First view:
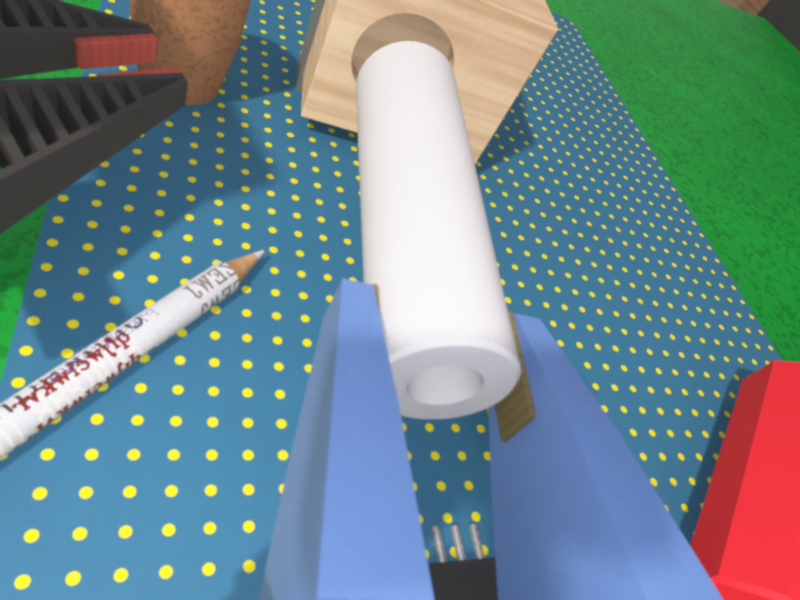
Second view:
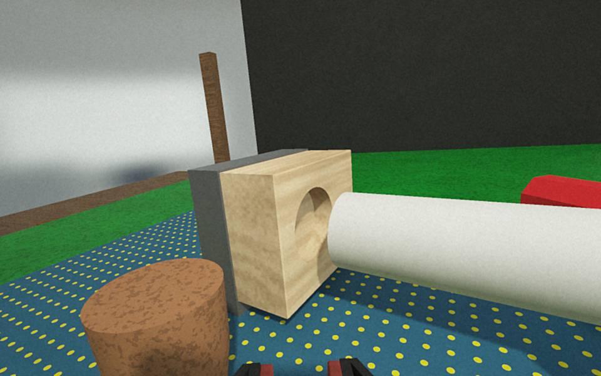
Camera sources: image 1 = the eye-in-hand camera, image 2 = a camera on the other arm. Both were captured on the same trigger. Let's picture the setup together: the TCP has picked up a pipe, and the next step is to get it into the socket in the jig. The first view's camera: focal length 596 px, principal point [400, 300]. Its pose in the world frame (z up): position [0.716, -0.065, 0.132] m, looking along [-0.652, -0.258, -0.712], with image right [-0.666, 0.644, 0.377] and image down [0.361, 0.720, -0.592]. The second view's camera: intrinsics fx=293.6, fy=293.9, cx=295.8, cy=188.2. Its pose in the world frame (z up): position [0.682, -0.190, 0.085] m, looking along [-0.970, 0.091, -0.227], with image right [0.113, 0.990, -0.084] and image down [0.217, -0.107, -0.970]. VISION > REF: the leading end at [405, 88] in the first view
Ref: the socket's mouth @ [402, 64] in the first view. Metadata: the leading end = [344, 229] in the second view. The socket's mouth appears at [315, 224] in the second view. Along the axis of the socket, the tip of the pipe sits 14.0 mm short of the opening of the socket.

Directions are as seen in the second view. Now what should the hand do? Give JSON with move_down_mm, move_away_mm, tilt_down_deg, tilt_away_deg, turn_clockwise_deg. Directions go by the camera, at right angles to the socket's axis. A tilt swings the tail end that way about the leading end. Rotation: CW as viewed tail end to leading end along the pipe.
{"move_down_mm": -0.2, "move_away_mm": -0.1, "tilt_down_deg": 0, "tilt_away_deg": 0, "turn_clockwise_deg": 0}
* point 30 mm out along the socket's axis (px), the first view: [410, 118]
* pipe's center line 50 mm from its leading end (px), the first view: [419, 196]
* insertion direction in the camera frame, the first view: [-0.07, -0.78, 0.62]
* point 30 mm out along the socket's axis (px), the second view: [382, 234]
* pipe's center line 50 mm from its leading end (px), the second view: [486, 249]
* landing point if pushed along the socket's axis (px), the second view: [315, 225]
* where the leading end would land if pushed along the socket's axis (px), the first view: [402, 64]
